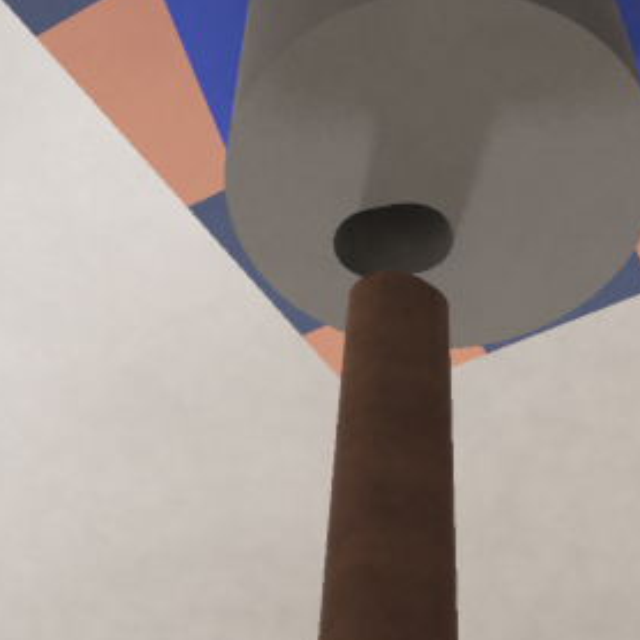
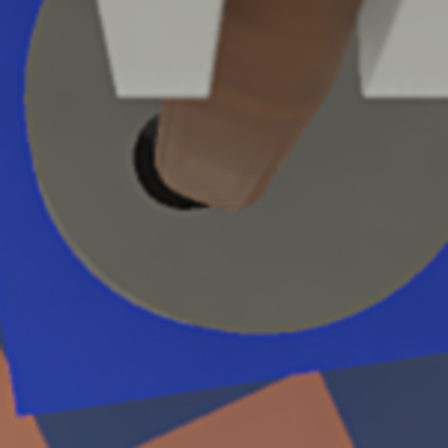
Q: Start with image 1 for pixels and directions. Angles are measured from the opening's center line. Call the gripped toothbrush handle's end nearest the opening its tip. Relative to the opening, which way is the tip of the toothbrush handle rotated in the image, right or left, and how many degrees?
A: Right, 2 degrees
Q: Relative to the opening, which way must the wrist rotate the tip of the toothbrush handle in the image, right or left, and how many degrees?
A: Left, 2 degrees
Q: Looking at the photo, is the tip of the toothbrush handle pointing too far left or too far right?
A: It's pointing too far right.
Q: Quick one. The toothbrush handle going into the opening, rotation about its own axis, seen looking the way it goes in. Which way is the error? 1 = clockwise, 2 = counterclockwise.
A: 1
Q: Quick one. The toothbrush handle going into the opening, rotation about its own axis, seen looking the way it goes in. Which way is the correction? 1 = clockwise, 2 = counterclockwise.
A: 2
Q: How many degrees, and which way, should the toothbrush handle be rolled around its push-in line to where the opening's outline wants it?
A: 31° counterclockwise.
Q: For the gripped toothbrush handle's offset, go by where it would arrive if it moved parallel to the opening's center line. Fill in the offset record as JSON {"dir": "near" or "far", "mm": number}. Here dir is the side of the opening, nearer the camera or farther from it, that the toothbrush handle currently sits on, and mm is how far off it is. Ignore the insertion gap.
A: {"dir": "far", "mm": 2.2}
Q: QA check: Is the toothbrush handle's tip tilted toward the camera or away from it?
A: The tip is tilted 5° away from the camera.
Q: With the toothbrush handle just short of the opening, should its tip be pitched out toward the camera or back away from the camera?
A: Out toward the camera
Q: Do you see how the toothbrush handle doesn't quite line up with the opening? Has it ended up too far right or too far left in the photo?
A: It's ended up too far right.
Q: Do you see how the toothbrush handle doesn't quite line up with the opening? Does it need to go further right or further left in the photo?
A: It needs to go further left.
